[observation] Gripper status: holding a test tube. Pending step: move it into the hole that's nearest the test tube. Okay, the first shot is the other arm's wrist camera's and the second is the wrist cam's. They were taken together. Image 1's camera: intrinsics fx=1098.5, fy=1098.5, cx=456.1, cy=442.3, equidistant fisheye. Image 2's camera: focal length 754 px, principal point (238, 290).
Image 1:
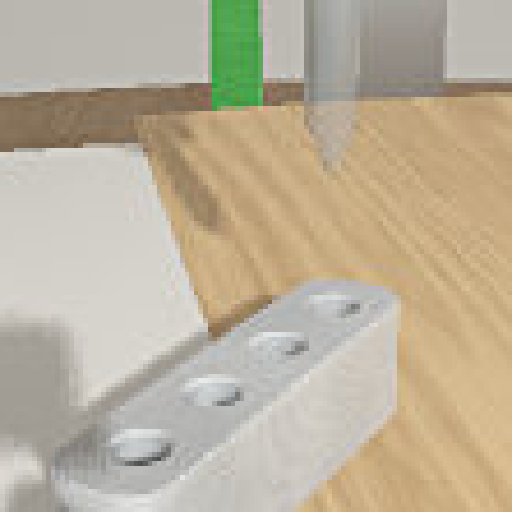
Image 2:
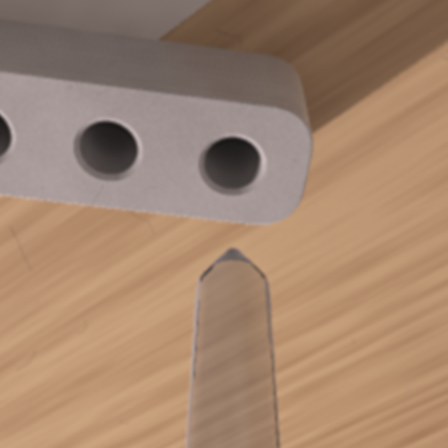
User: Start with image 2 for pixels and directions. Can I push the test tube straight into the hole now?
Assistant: Yes. It's lined up and straight, so slide it straight in.

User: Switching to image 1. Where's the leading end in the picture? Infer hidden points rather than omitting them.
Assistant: (332, 169)

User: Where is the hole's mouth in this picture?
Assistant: (332, 304)

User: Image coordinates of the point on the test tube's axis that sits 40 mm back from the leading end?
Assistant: (333, 23)

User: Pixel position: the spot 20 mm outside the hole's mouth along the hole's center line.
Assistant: (332, 238)

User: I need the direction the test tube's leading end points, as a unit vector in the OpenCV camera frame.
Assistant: [-0.04, 0.86, 0.50]

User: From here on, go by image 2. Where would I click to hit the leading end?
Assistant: (233, 255)

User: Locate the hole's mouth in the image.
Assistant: (232, 165)

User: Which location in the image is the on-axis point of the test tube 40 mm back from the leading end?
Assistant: (233, 394)

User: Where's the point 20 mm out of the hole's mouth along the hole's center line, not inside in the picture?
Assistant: (232, 206)

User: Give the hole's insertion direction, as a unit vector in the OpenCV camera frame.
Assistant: [-0.01, -0.58, 0.81]

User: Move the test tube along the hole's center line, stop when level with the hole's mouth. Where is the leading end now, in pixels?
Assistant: (233, 165)

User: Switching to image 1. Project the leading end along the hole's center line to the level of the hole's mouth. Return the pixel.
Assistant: (332, 304)

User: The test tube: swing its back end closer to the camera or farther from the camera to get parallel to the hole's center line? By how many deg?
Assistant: 0°

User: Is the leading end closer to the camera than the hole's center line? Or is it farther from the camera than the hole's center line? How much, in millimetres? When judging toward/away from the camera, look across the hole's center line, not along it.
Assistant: farther, 0.1 mm
